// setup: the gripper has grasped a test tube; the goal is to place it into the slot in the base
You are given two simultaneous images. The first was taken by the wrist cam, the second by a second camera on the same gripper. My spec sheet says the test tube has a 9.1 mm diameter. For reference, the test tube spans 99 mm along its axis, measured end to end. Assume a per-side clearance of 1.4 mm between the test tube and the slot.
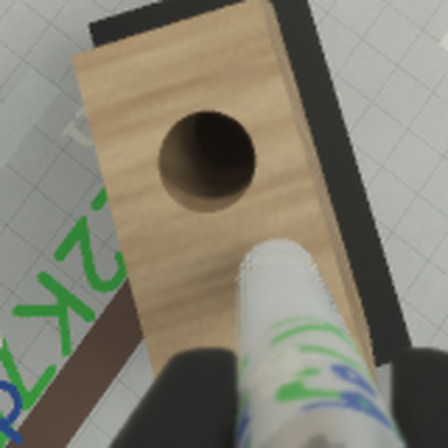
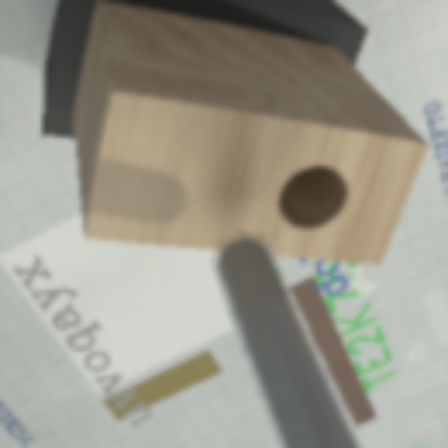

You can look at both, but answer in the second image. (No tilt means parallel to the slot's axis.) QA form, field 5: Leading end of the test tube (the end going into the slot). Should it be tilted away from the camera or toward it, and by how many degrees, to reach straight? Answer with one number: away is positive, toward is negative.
5°
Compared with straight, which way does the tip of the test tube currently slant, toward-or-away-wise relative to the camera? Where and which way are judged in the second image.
Toward the camera
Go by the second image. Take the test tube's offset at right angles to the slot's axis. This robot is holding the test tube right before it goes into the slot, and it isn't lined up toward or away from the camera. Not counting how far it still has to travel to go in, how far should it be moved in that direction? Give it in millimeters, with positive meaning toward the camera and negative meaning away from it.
-4.5 mm
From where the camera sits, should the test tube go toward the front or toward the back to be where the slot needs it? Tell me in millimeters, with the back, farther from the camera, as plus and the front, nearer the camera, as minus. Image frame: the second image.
+4.5 mm
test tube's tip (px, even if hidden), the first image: (277,281)
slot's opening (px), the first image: (207,161)
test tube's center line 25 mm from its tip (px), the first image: (287,324)
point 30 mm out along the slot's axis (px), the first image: (178,198)
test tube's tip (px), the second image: (240,253)
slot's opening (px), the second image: (313,198)
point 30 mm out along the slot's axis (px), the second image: (383,311)
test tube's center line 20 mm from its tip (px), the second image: (279,350)
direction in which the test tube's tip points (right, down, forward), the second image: [-0.41, -0.61, 0.68]
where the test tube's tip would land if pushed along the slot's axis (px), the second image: (225,216)
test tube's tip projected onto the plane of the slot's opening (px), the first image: (280,262)
